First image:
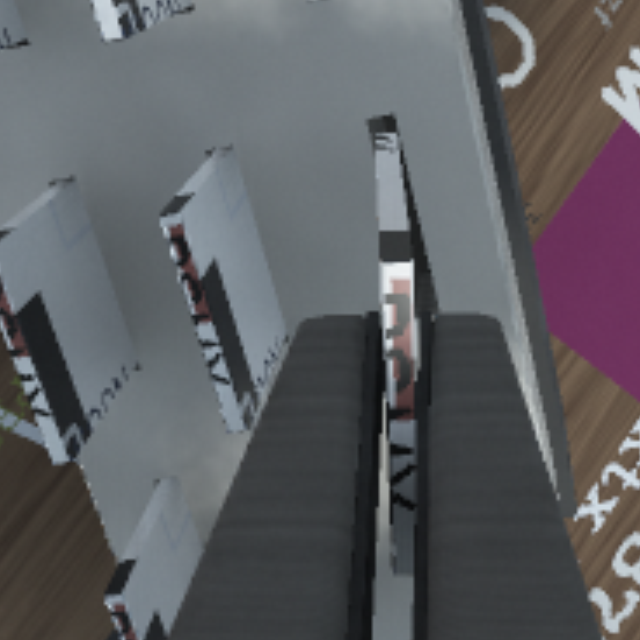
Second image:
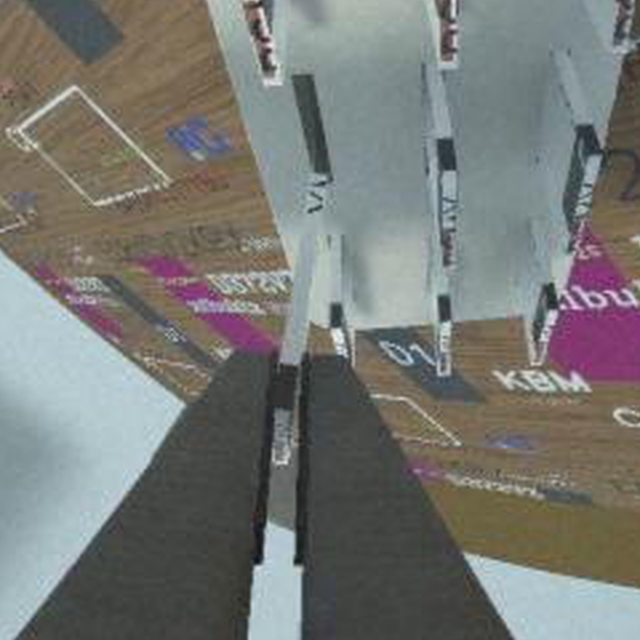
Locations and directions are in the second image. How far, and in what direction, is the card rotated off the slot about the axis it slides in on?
11 degrees clockwise

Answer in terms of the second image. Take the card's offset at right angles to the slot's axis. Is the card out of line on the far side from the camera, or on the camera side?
On the far side from the camera, 2.7 mm.

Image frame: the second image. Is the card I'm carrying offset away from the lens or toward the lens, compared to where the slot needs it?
It's offset away from the lens.

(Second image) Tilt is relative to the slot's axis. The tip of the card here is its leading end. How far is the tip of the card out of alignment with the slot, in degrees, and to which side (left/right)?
6 degrees, right
